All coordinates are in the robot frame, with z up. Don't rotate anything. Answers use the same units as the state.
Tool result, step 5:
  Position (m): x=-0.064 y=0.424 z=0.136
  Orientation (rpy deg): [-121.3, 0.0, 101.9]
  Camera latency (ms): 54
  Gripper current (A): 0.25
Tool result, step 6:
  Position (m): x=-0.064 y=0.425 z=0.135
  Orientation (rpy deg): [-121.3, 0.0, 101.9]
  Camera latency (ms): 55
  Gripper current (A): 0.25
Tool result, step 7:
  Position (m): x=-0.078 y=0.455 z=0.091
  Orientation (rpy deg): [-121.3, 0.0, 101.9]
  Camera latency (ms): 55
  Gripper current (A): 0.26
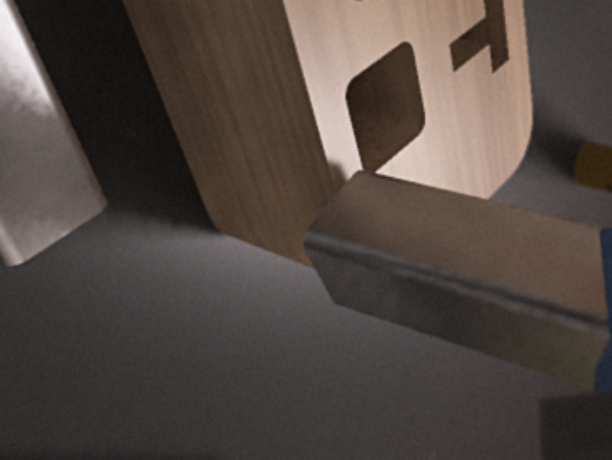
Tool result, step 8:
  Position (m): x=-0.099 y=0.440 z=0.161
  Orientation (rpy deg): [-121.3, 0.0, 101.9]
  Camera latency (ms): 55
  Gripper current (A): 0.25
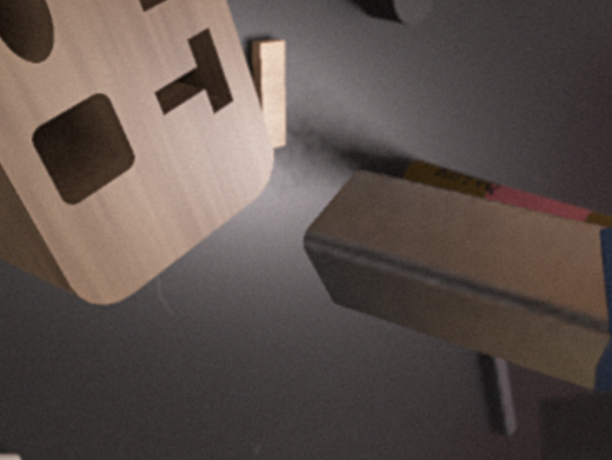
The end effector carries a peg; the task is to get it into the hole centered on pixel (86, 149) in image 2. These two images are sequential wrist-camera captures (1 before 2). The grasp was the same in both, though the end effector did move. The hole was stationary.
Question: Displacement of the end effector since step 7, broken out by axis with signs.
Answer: x=-0.021 y=-0.015 z=0.070
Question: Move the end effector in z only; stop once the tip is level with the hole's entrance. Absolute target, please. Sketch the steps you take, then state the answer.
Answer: Now at x=-0.099 y=0.440 z=0.161
Move by x=0.000 y=0.000 z=-0.074
x: -0.099 + 0.000 = -0.099
y: 0.440 + 0.000 = 0.440
z: 0.161 - 0.074 = 0.087
Answer: x=-0.099 y=0.440 z=0.087
